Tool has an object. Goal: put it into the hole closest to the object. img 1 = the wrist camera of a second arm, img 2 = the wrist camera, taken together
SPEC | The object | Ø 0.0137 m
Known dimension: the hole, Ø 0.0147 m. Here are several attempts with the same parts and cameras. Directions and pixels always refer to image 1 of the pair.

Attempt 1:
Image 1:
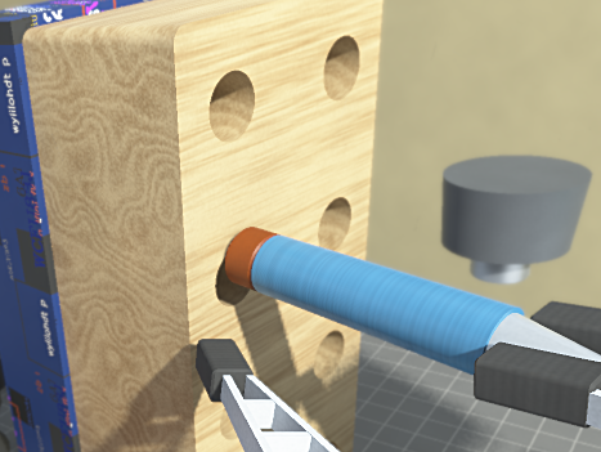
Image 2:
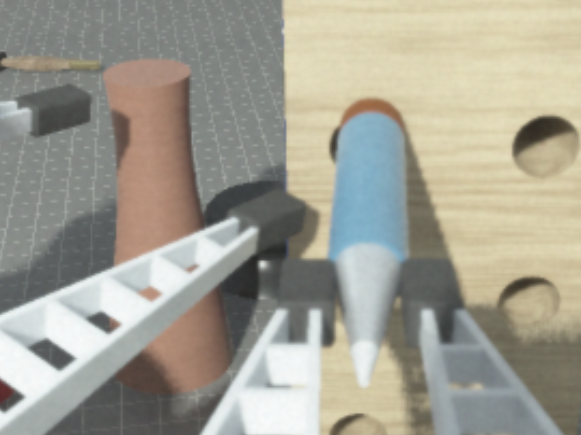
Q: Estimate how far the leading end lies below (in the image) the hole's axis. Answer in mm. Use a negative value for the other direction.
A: -5.3
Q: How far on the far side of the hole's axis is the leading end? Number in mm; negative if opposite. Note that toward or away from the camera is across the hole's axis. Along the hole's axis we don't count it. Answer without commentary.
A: -1.0
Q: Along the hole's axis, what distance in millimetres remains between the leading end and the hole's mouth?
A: 0.5 mm

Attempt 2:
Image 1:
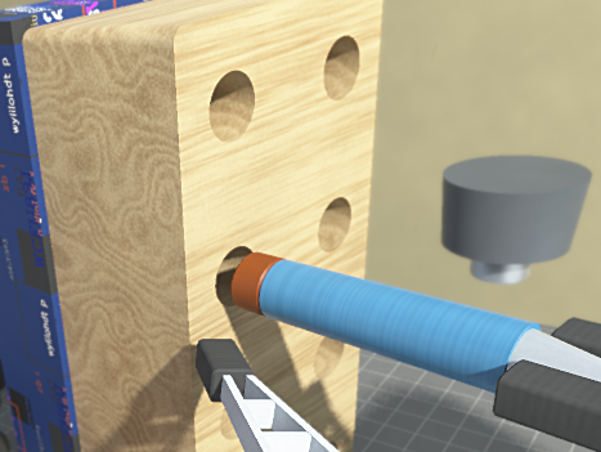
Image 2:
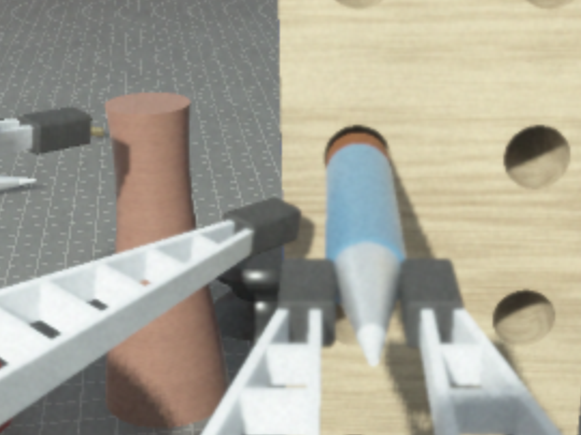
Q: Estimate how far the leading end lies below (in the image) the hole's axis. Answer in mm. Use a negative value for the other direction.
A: 0.0
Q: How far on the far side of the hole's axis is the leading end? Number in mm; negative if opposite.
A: 0.0
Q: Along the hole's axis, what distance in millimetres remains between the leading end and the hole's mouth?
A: 3.4 mm

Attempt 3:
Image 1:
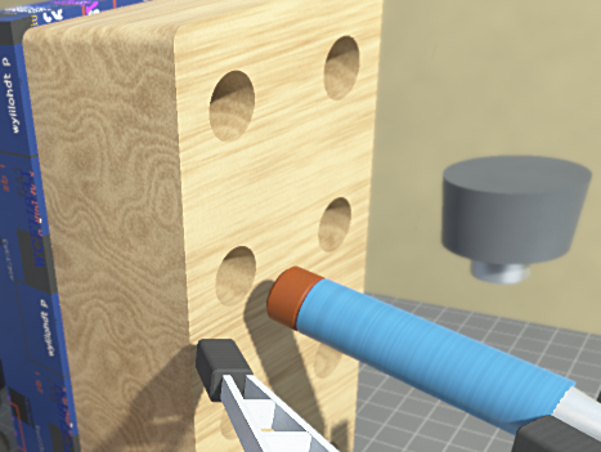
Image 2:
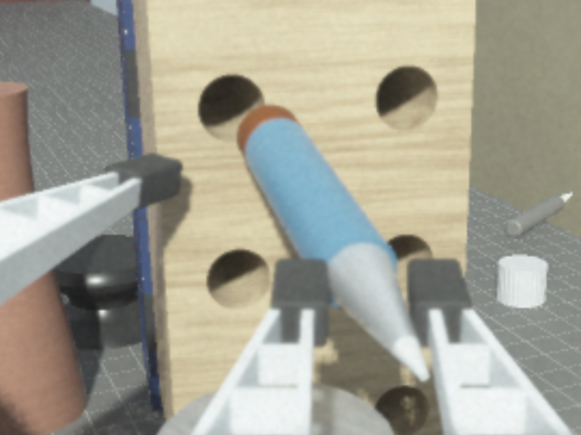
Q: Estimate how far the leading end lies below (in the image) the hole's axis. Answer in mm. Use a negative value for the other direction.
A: +0.4
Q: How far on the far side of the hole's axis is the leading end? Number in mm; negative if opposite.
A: +7.3
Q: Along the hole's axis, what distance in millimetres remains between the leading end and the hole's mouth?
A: 8.2 mm
